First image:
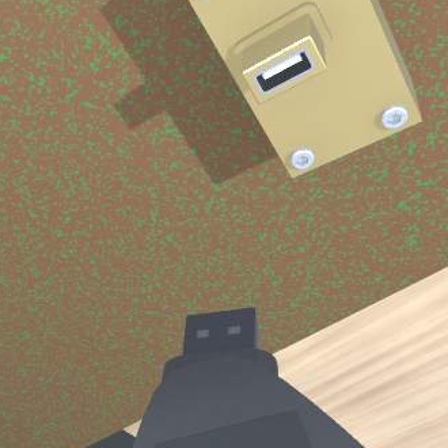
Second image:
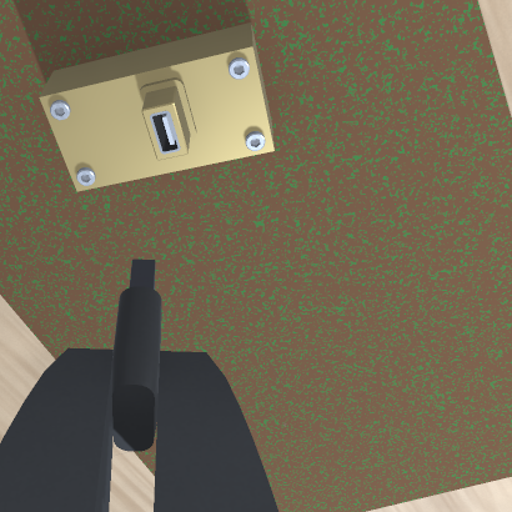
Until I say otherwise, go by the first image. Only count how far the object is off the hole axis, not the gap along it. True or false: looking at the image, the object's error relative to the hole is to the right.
False
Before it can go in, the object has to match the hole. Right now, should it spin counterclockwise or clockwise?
counterclockwise
